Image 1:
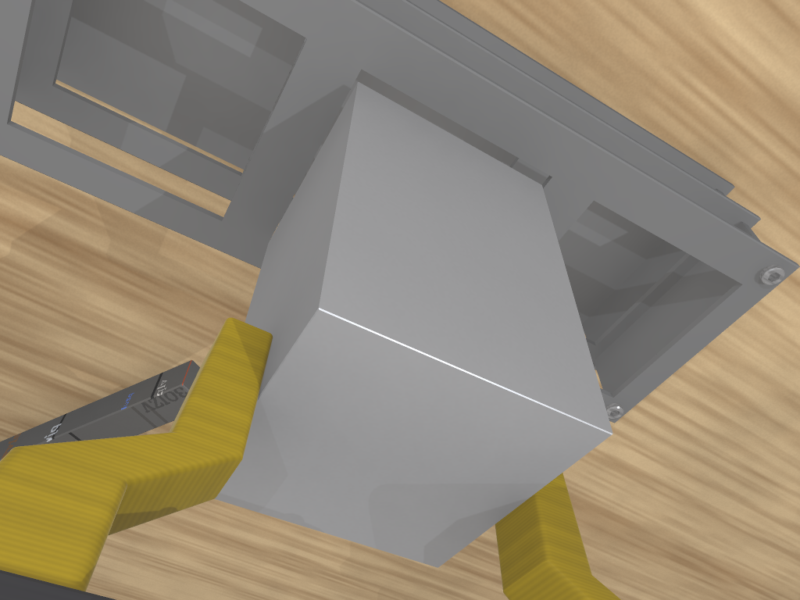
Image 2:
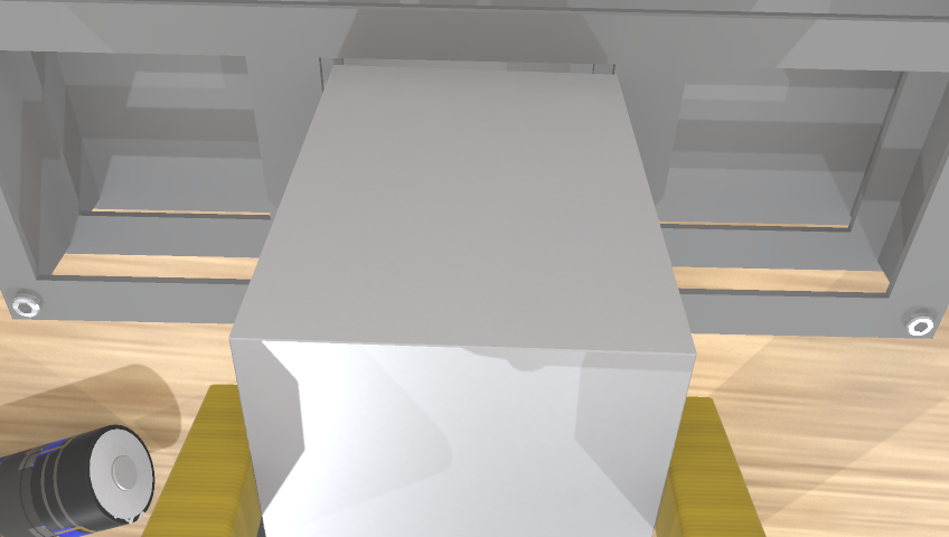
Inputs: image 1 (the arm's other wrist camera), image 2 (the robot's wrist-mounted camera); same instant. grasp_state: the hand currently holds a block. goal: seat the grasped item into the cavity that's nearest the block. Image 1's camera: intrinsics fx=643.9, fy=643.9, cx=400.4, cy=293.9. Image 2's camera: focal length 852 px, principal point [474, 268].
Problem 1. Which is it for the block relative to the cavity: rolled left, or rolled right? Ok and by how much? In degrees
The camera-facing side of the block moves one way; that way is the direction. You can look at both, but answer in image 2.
0 degrees

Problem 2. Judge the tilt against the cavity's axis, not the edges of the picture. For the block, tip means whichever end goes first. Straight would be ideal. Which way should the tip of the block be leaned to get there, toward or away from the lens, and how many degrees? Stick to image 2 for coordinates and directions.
Toward the lens, 2°

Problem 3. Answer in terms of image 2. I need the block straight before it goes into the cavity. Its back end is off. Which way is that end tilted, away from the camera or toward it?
Toward the camera.

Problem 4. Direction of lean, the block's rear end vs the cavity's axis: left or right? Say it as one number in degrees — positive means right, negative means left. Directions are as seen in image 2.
-1

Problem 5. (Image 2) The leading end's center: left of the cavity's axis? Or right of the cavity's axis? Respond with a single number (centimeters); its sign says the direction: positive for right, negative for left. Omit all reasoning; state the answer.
0.13

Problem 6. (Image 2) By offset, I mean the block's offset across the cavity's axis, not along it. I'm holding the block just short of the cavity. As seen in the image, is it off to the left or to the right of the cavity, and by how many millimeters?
To the right, 1.3 mm

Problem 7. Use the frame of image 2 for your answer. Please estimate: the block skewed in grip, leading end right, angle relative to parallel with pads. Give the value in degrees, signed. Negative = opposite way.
1

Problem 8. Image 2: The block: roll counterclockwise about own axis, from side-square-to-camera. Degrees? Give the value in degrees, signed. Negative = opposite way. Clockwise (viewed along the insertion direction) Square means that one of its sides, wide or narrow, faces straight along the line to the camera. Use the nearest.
1
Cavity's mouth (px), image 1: [405, 210]
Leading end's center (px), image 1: [399, 214]
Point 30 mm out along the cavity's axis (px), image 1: [404, 279]
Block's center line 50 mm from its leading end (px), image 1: [395, 352]
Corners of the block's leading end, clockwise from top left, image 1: [358, 81], [541, 184], [431, 316], [268, 242]
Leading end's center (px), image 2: [471, 191]
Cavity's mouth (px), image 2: [465, 186]
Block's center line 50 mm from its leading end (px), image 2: [464, 358]
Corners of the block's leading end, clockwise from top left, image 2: [333, 64], [616, 74], [586, 297], [350, 288]
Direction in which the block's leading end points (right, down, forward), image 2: [0.02, -0.59, 0.81]
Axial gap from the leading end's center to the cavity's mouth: 0.24 cm
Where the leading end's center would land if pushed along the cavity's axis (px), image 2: [471, 184]
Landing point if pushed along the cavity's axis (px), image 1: [400, 209]
